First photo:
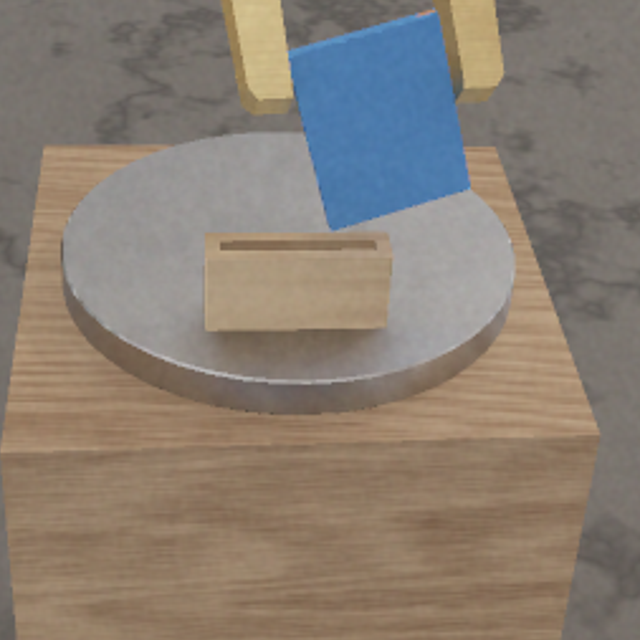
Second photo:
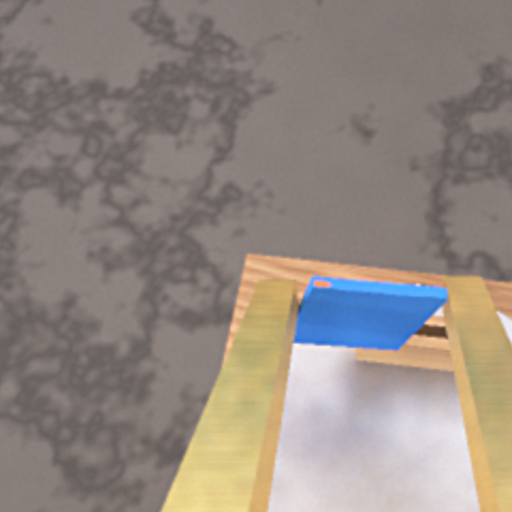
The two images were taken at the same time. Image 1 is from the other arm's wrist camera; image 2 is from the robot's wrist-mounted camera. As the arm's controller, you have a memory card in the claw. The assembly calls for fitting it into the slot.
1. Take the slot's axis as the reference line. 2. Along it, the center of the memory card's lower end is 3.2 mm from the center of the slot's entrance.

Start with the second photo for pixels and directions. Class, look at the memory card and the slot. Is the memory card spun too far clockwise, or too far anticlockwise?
anticlockwise
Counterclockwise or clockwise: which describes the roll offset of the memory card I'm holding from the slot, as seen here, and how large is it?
Counterclockwise, 8°.
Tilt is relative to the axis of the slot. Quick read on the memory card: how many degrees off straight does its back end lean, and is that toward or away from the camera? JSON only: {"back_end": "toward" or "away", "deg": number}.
{"back_end": "toward", "deg": 2}
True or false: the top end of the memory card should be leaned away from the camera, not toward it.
True
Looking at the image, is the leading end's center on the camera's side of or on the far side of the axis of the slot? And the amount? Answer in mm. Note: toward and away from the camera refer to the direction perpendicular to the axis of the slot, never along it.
camera's side, 5 mm
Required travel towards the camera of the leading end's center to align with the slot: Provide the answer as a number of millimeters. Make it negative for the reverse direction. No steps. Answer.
-5
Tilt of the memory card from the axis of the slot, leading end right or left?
left
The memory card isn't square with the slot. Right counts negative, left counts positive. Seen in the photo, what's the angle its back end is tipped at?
-15°
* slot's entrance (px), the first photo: (298, 245)
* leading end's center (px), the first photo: (400, 207)
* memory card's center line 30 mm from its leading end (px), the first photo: (364, 44)
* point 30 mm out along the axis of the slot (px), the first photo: (306, 75)
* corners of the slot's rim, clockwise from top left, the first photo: (220, 241), (374, 240), (376, 249), (220, 250)
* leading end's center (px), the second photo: (341, 342)
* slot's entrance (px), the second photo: (423, 330)
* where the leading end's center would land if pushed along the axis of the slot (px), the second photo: (342, 347)
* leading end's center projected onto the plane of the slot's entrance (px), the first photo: (398, 224)
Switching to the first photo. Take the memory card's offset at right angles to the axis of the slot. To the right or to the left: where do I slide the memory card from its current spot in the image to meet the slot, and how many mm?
To the left, 16 mm
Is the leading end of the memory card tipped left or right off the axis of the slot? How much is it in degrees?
right, 15°
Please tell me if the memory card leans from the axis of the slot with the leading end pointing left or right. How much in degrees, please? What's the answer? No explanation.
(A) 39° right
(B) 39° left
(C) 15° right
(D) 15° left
C
